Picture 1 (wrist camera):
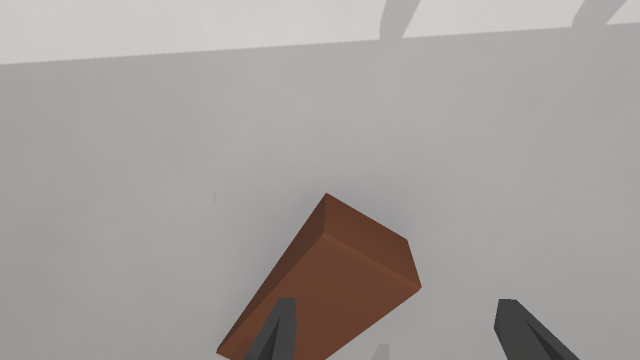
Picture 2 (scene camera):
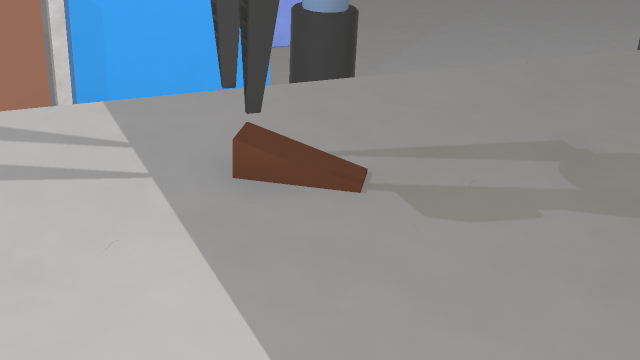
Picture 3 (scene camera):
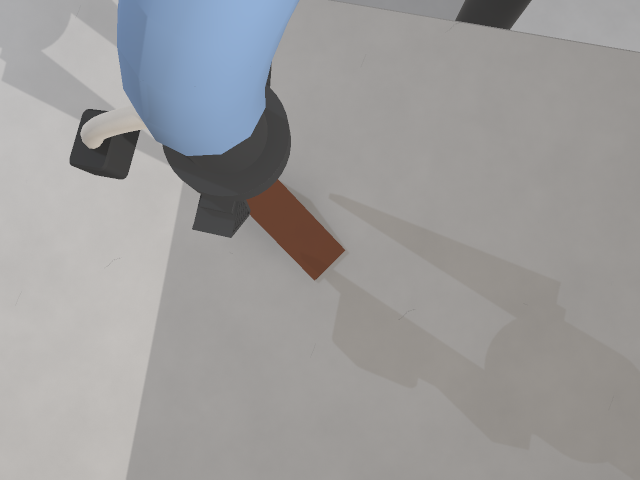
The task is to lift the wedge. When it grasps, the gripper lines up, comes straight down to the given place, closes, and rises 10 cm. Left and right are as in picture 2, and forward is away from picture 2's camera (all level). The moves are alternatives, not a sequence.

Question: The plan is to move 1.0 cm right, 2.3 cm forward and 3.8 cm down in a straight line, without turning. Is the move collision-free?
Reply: No.

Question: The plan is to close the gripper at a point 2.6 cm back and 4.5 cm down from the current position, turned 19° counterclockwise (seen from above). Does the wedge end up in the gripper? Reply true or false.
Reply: false

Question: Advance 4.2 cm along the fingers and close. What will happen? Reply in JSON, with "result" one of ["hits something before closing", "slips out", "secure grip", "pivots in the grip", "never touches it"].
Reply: {"result": "hits something before closing"}
